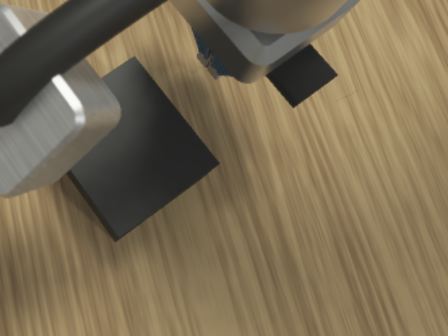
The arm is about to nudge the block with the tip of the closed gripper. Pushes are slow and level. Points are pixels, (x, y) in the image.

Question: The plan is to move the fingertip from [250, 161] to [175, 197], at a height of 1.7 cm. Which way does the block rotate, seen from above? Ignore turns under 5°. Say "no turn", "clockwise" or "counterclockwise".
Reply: clockwise
